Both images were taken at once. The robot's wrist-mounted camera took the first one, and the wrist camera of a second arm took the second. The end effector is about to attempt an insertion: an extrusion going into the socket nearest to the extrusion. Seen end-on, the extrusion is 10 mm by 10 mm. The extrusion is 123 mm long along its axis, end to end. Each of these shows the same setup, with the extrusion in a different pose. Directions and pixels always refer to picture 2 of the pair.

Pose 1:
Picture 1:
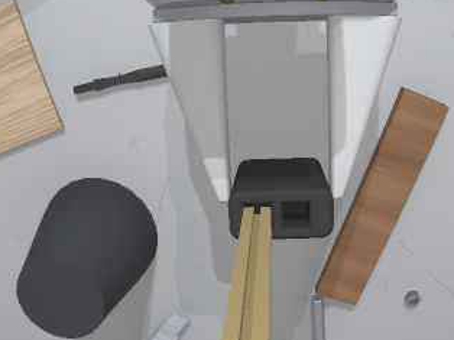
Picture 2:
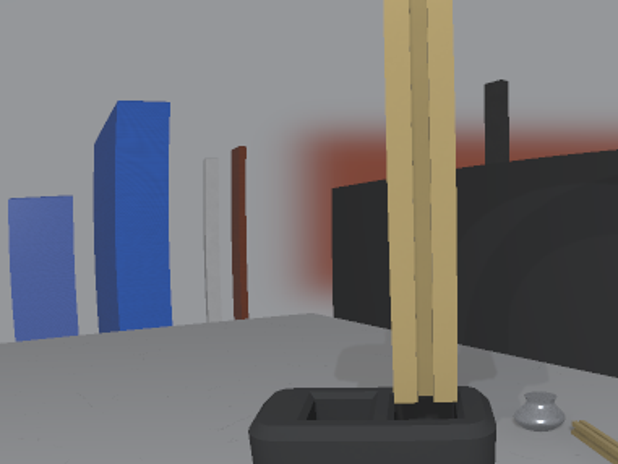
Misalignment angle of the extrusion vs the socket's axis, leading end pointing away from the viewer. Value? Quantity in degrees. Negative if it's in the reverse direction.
0.0

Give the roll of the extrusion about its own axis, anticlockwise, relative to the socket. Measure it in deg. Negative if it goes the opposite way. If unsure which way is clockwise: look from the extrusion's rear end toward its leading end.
0.0

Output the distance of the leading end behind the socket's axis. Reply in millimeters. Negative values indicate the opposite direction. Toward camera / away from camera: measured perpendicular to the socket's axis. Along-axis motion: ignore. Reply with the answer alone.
0

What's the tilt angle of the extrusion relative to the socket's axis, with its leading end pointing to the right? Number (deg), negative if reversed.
0.0

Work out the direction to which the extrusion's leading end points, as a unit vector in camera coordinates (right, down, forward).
[0.02, 0.96, 0.27]

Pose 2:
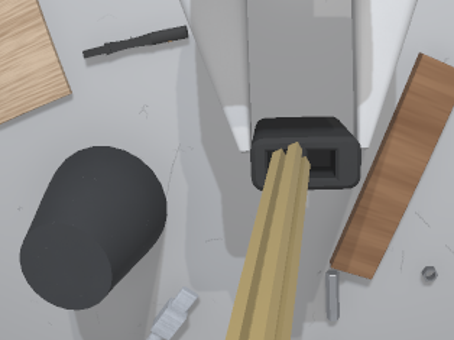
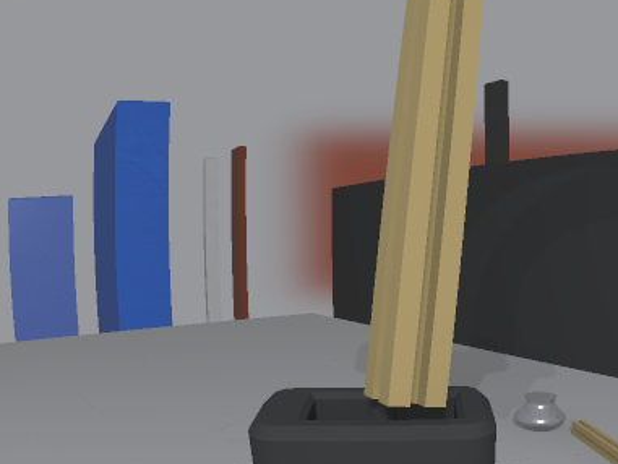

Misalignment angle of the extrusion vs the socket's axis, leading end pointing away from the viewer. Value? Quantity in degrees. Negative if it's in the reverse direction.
-13.5

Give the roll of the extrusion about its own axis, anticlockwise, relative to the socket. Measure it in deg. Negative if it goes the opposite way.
25.8

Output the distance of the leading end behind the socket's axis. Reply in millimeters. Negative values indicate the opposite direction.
-3

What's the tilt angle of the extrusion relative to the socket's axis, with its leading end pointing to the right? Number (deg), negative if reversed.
-7.0

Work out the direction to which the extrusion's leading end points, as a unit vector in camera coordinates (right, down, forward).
[-0.10, 0.99, 0.04]

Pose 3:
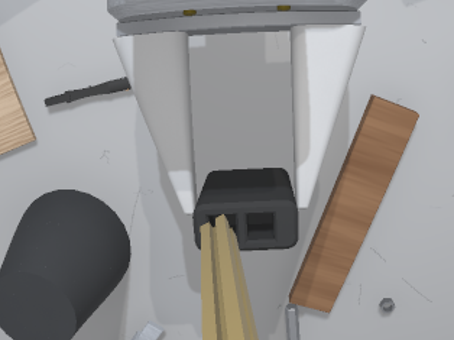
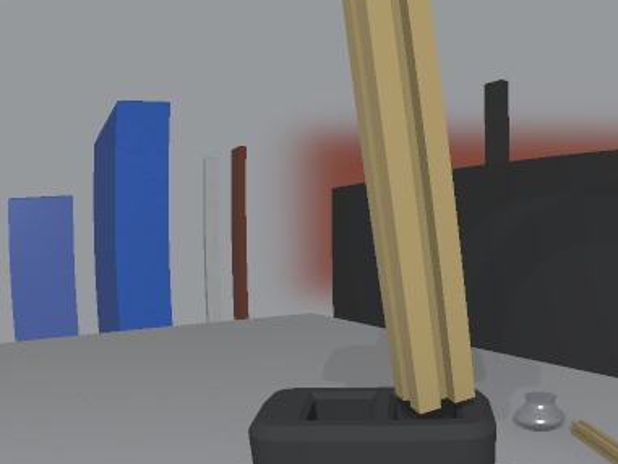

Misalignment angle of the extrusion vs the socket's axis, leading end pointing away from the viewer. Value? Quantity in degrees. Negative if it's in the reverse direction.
1.7

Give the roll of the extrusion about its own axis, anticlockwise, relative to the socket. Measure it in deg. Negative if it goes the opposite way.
24.6

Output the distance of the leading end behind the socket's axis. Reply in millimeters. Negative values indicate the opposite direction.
0

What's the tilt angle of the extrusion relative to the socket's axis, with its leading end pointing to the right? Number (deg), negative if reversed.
5.8

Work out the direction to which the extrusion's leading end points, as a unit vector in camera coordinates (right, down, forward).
[0.12, 0.95, 0.29]

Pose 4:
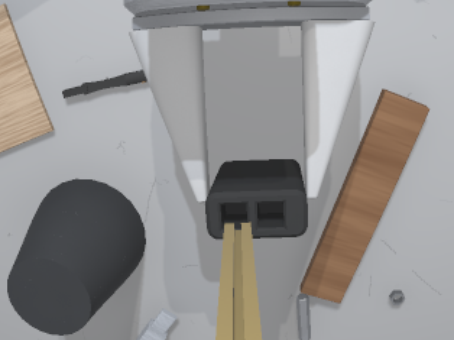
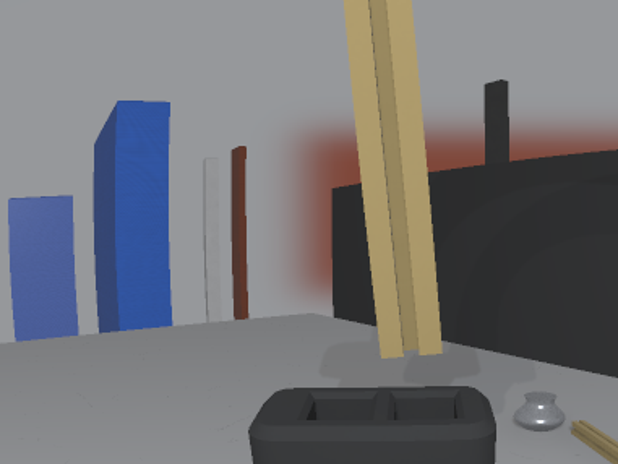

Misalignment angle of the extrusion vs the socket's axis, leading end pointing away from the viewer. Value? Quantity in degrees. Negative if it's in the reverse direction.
3.4

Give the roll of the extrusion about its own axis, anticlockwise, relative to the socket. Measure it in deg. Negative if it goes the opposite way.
0.0

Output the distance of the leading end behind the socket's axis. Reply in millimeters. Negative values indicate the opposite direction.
4

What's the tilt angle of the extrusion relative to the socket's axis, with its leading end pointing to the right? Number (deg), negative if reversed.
4.0

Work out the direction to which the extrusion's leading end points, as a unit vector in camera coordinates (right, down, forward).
[0.09, 0.94, 0.32]
